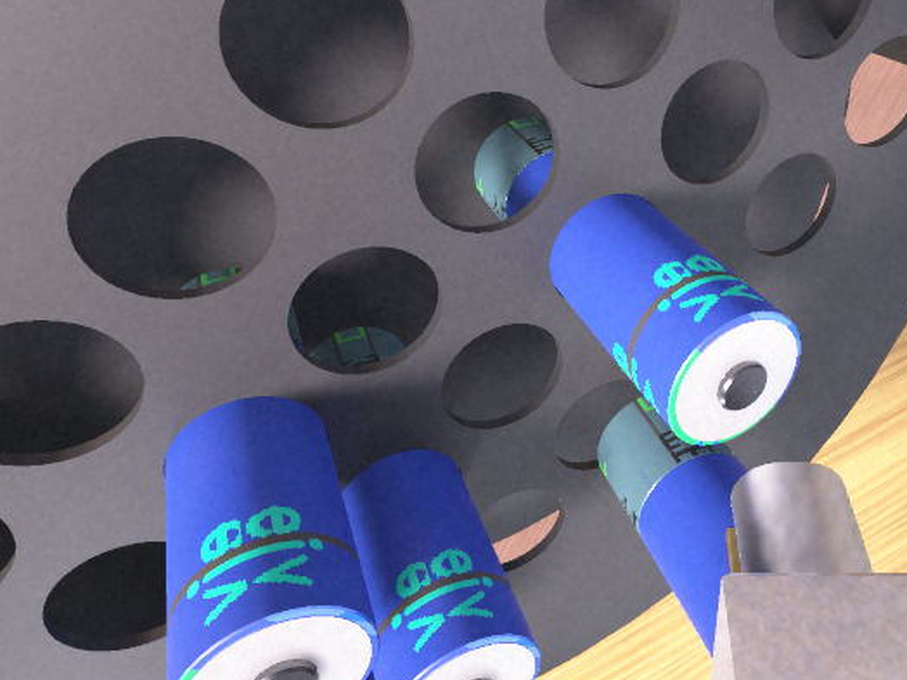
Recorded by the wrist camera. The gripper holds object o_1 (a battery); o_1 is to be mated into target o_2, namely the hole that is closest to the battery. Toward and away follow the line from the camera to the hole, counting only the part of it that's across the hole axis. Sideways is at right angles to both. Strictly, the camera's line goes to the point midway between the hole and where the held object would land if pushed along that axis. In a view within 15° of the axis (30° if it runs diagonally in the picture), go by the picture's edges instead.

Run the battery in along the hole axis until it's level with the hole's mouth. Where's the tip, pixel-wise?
(631, 415)
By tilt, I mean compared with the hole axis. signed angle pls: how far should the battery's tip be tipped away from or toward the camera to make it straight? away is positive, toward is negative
-6°
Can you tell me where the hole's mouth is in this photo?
(605, 426)
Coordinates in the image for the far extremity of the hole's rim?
(626, 453)
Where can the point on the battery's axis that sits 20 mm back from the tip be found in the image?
(709, 525)
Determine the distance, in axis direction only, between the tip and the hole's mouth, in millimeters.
5.6 mm
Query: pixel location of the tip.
(648, 437)
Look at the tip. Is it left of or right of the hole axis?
right
